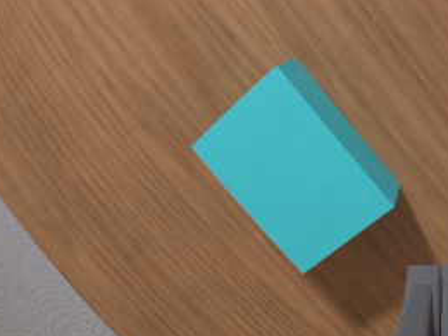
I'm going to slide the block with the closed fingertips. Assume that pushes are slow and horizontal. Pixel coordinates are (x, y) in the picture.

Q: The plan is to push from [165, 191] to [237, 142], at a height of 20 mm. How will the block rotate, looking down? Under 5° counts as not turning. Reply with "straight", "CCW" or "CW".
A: CW
